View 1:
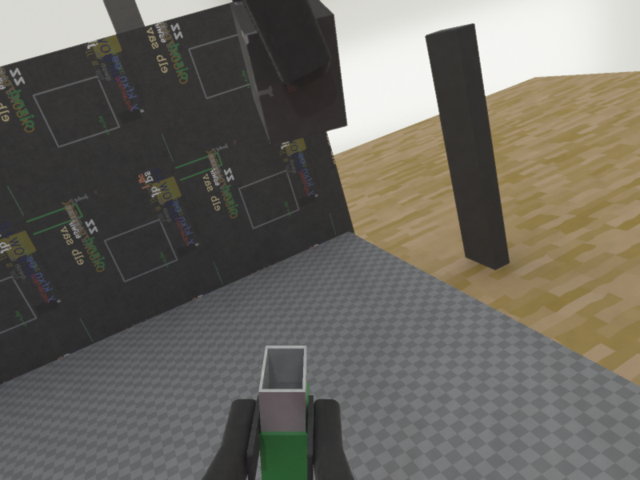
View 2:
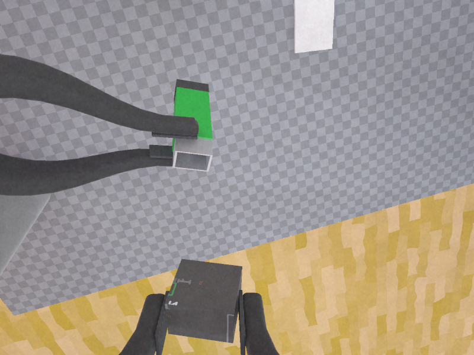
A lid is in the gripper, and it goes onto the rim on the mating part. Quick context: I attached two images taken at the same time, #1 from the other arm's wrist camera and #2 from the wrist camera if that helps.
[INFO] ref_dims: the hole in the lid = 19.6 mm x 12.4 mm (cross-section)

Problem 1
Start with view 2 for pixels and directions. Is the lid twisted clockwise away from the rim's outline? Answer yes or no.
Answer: No
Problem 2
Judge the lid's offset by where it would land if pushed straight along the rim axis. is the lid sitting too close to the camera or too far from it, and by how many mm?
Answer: too far from the camera, 5.5 mm
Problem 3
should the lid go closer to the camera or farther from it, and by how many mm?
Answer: closer to the camera, 5.5 mm
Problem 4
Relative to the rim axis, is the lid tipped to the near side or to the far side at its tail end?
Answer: Near side
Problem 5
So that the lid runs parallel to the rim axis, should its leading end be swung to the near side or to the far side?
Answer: Near side
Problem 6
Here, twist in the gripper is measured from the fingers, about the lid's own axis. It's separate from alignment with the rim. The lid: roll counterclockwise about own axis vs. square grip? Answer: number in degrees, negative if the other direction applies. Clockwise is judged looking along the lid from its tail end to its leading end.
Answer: -1
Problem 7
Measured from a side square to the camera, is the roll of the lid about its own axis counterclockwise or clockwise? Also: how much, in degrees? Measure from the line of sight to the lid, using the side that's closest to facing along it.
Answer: Counterclockwise, 11 degrees
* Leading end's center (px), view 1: [297, 113]
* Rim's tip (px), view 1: [284, 367]
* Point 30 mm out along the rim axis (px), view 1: [280, 261]
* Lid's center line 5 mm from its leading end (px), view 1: [293, 91]
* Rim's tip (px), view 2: [192, 161]
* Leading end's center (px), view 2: [212, 276]
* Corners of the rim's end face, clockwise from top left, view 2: [175, 150], [212, 155], [208, 171], [172, 167]
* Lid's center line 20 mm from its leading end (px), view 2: [200, 320]
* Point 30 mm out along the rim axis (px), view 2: [193, 206]
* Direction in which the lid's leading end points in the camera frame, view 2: [0.15, -0.52, 0.84]
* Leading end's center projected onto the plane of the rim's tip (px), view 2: [205, 169]
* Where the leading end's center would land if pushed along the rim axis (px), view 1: [301, 349]
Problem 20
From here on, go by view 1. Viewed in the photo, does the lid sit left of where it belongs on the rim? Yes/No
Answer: No
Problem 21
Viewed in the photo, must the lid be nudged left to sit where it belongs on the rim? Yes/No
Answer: Yes
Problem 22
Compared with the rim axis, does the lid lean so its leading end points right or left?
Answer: Right
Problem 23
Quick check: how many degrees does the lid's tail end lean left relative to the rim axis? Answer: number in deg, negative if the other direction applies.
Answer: +10
